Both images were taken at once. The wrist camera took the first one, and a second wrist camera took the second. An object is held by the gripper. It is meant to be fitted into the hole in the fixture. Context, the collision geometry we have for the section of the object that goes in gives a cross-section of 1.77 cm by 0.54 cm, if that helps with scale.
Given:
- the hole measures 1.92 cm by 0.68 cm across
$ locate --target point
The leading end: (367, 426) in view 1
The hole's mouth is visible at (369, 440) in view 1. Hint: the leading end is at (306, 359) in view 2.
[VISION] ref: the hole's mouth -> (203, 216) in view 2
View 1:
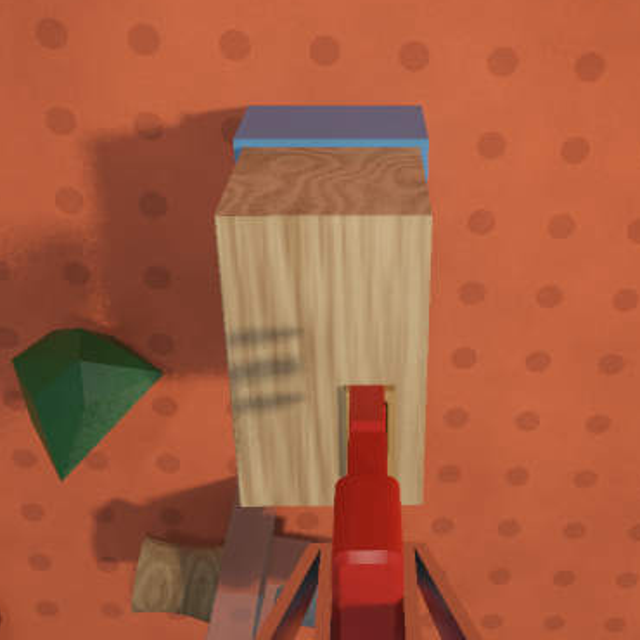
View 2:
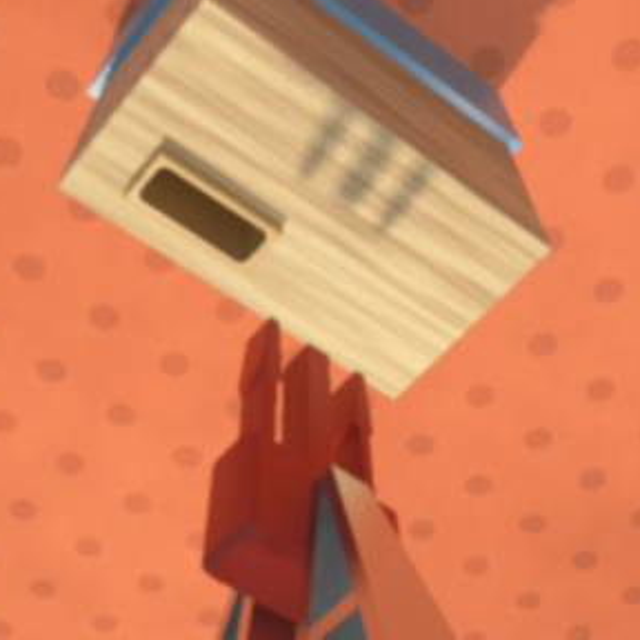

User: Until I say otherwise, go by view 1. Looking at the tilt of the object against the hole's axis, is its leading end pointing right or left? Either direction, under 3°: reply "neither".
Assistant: neither

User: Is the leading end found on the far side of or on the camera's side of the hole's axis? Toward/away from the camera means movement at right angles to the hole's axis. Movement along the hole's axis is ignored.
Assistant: camera's side

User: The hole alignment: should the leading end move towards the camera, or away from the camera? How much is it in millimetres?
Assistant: 18 mm away
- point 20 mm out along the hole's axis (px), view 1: (370, 520)
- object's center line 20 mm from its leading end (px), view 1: (367, 521)
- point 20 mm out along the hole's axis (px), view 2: (188, 298)
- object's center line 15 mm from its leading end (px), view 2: (306, 442)
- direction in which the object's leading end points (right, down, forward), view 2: [-0.02, -0.42, 0.91]
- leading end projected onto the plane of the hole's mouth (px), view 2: (305, 279)
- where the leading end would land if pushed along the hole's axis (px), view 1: (367, 359)

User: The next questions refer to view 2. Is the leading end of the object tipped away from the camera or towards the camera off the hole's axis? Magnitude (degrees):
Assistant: 0°

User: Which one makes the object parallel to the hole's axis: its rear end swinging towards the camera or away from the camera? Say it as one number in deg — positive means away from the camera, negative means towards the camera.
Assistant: 0
